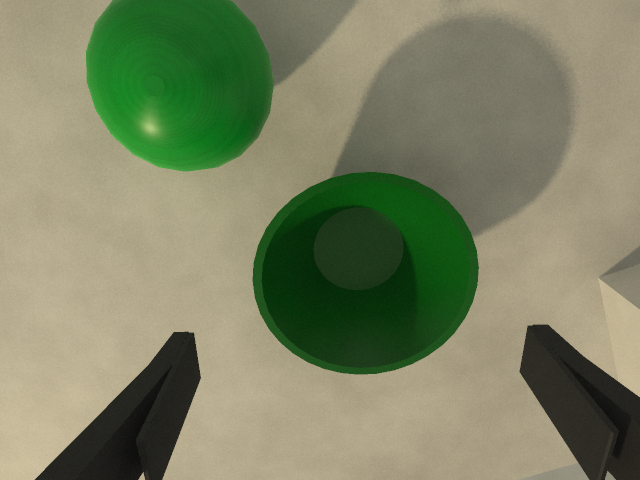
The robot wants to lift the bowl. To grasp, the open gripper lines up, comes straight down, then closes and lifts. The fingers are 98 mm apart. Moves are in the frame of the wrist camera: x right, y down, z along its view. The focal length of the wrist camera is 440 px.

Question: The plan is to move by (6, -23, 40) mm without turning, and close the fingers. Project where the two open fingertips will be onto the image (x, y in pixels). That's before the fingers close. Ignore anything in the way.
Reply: (241, 270) and (491, 265)

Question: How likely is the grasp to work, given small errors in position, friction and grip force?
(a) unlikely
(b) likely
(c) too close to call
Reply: b
